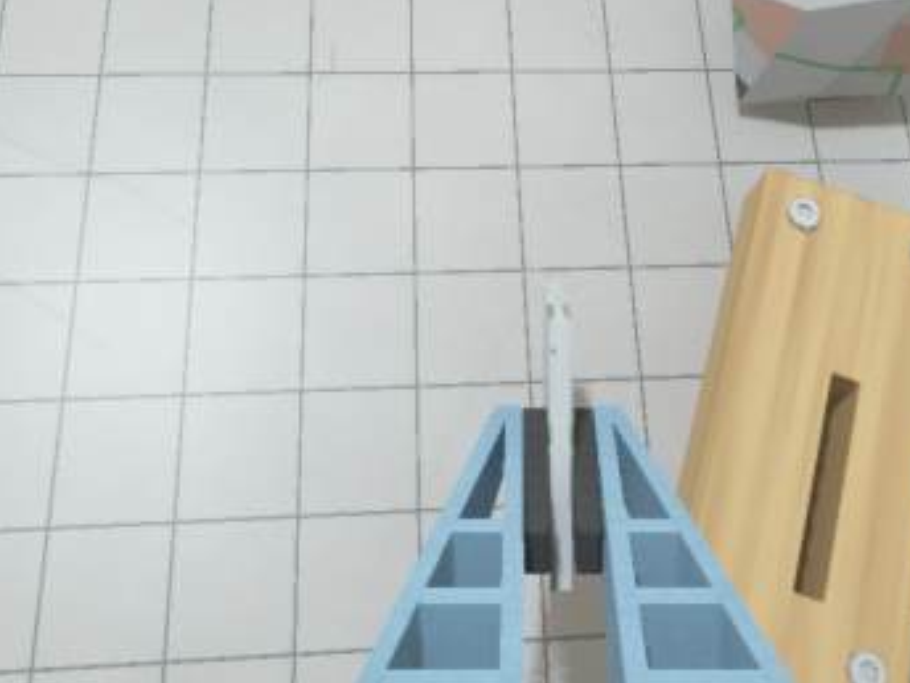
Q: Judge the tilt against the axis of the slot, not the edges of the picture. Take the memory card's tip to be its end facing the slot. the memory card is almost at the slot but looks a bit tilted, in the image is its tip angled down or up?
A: its tip is angled up.
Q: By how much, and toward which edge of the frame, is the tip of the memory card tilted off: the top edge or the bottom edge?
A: 21° toward the top edge
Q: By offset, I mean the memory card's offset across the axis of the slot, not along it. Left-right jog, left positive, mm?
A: -34.0 mm
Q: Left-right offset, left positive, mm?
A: 34.0 mm
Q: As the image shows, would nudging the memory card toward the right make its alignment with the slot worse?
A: No
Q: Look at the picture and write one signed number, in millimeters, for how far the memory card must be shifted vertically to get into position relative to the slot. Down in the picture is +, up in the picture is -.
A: +8.7 mm
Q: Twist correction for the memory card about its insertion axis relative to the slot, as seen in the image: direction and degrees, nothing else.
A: clockwise 19°
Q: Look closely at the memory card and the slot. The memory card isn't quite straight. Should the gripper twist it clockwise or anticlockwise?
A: clockwise
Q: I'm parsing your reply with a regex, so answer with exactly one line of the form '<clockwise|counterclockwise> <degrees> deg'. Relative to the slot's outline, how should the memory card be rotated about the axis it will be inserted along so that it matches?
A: clockwise 19 deg
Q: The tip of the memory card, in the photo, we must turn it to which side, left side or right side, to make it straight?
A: left
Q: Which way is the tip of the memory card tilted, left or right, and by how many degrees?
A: Right, 6 degrees
